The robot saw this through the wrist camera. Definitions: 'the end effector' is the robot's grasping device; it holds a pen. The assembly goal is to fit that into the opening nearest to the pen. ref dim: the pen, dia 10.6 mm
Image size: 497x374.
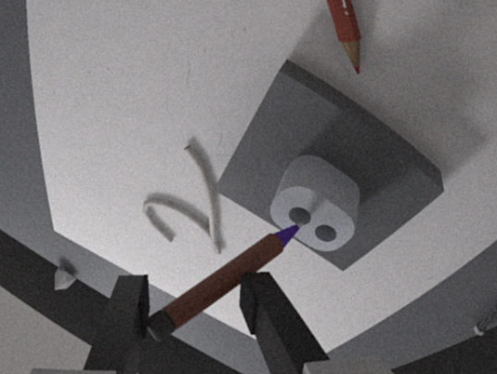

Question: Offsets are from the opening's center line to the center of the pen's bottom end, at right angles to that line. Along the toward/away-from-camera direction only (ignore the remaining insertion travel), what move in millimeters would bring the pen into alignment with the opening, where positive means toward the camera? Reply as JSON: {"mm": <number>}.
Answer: {"mm": 1}

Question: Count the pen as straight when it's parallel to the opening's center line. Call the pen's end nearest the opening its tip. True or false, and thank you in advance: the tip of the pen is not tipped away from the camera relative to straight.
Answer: True

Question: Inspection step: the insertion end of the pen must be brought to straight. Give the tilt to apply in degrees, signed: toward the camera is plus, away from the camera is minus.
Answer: -3.3°

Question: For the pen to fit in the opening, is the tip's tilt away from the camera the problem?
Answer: No

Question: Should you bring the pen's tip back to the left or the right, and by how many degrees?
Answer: The left, 27.8°

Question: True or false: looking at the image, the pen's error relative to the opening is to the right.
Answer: True

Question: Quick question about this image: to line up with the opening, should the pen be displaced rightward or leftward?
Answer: It should be displaced leftward.

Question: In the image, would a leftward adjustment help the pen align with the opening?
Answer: Yes
